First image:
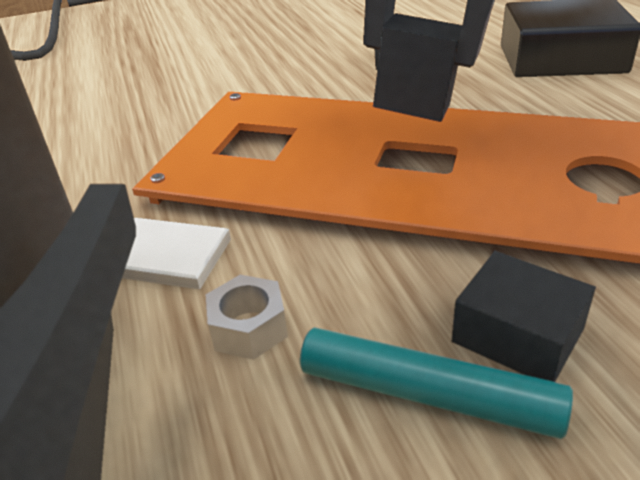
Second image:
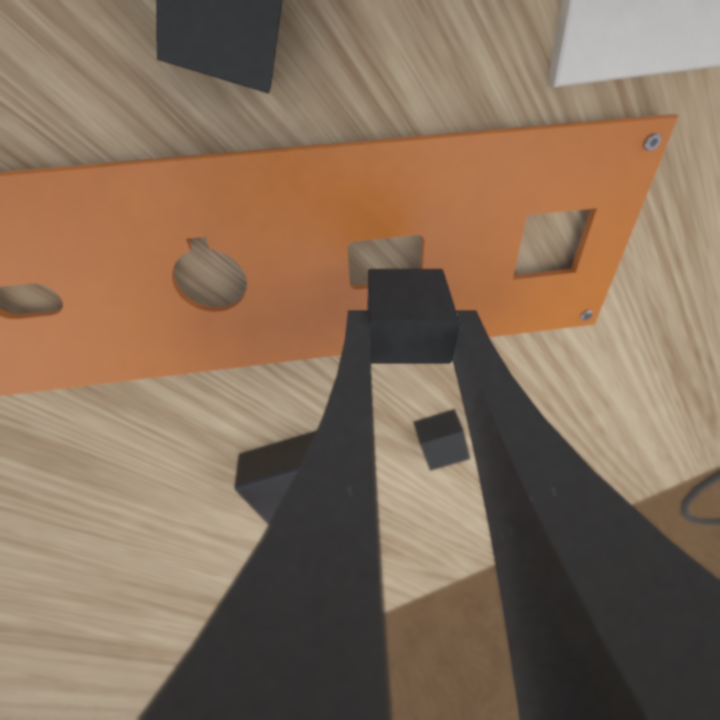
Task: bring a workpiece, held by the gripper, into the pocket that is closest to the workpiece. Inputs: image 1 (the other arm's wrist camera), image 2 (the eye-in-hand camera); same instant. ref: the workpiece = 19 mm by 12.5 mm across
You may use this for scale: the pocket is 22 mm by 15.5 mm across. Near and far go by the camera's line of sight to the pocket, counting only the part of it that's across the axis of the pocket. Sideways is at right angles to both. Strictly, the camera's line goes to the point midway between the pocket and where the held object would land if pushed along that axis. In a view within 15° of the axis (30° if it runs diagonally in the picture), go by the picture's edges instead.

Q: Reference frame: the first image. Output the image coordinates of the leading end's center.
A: (411, 105)

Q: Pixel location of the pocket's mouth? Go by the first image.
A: (416, 156)

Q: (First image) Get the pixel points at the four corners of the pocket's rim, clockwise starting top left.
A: (385, 140), (459, 147), (451, 174), (372, 166)

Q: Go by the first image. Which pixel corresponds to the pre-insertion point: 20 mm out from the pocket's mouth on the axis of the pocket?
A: (418, 91)

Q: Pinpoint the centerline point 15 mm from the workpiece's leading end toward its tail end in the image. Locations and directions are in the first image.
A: (420, 51)

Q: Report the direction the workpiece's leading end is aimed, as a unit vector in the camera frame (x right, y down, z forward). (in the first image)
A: [-0.06, 0.78, 0.62]

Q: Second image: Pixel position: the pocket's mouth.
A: (386, 263)

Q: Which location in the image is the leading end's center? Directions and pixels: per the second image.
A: (404, 289)

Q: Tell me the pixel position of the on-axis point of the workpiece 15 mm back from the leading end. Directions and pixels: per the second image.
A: (409, 325)

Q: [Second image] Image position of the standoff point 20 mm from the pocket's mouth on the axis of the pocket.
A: (400, 300)

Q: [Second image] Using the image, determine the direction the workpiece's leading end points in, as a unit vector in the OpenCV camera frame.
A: [0.00, -0.66, 0.75]

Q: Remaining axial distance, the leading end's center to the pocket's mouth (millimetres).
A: 16.1 mm

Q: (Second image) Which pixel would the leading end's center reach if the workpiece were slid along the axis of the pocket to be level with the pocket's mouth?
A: (392, 261)

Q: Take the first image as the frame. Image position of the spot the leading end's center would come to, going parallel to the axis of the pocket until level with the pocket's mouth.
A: (410, 156)

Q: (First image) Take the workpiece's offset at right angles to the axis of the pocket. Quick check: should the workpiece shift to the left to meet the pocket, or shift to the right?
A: It should shift to the right.

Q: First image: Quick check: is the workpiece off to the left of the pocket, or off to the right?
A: It's off to the left.
